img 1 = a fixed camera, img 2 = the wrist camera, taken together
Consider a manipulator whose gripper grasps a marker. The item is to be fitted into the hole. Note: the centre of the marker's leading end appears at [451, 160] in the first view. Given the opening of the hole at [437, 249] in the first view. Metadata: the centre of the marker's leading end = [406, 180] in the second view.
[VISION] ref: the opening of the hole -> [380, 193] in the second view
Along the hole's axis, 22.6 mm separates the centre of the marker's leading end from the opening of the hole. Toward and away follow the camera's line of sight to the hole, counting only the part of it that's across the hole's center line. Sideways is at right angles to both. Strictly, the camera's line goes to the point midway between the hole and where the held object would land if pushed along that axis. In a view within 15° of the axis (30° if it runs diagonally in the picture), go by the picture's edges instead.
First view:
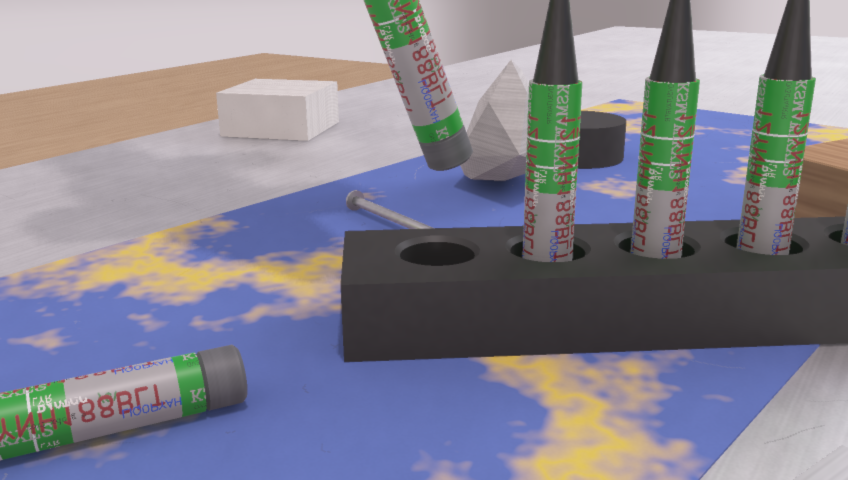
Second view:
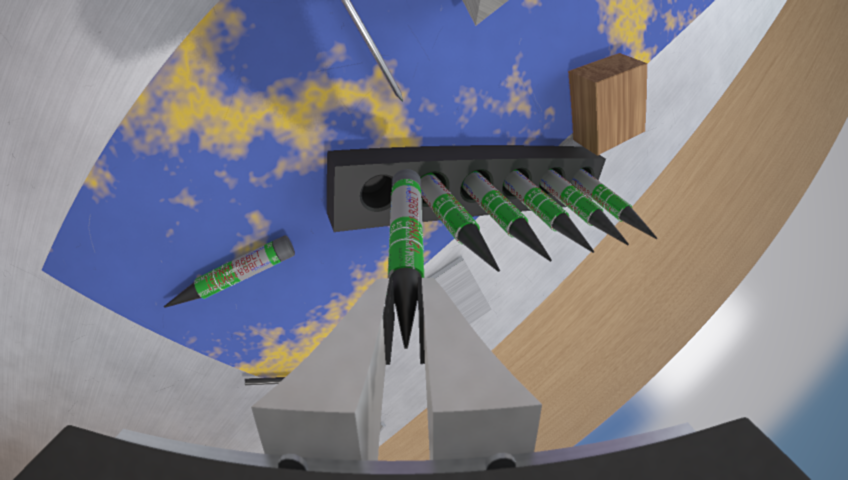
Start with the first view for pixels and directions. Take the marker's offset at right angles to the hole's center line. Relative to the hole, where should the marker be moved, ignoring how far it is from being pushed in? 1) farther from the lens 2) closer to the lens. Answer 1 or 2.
2

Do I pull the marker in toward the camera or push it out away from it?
Pull it in toward the camera, 21 mm.

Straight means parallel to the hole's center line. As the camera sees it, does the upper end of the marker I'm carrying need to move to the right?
Yes

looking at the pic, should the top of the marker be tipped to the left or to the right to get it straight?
right

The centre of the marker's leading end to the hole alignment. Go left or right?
Left

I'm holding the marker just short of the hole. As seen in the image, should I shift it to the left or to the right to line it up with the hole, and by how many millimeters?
To the left, 4 mm
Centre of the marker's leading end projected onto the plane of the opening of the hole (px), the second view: [393, 162]
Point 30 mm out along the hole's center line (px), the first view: [437, 153]
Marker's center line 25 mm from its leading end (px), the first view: [424, 89]

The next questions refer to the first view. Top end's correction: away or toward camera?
away

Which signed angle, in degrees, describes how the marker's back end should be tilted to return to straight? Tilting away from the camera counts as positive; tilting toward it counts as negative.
+9°
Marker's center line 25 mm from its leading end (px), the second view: [406, 207]
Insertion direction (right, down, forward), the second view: [-0.38, -0.57, 0.73]
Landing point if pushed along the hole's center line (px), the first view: [451, 227]
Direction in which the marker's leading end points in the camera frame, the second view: [-0.03, -0.66, 0.75]
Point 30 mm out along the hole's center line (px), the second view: [396, 219]
